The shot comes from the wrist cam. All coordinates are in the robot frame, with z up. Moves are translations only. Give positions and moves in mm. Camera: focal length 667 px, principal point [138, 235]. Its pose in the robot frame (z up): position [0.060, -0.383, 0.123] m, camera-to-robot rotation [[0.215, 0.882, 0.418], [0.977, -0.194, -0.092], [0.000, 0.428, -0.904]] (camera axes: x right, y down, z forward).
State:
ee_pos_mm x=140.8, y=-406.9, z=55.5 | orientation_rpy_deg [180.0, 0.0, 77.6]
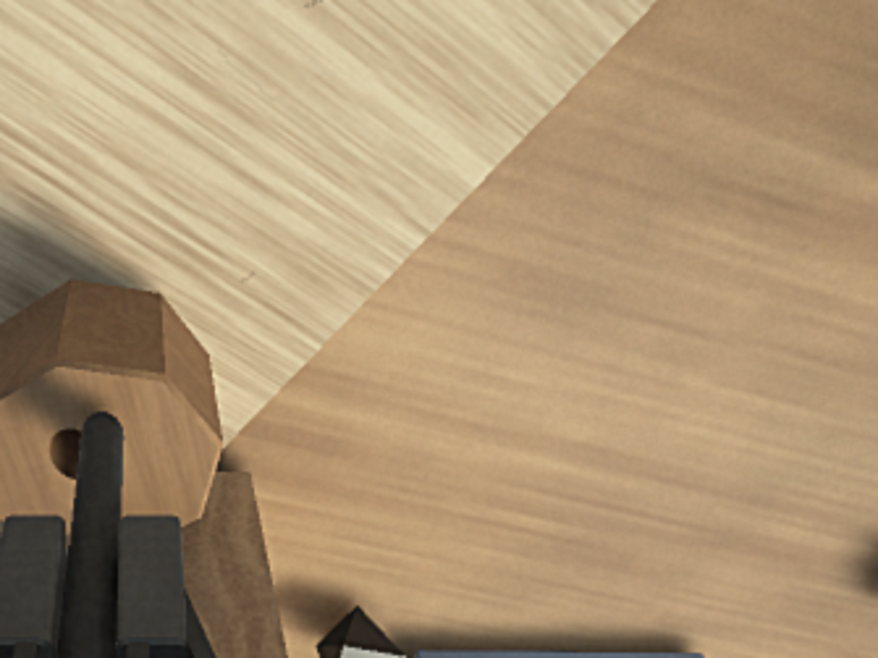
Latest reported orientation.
[180.0, 0.0, 77.6]
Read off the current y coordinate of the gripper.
-406.9
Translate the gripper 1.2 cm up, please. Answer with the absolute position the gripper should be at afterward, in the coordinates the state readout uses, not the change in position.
x=140.8, y=-406.9, z=67.5
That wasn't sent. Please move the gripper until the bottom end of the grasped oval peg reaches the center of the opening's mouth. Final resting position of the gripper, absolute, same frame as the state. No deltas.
x=145.3, y=-413.4, z=54.0
